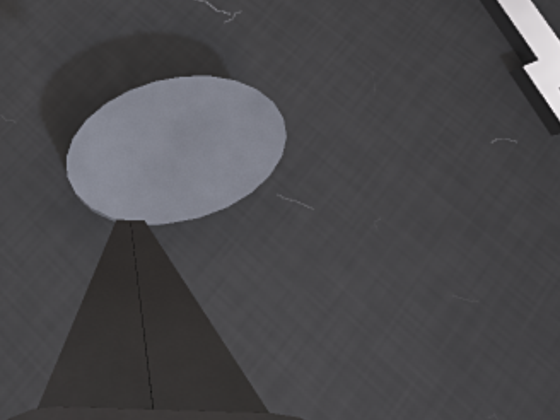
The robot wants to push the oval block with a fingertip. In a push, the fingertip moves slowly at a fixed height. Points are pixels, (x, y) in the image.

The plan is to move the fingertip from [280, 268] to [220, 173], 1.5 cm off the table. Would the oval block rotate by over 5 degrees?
Yes
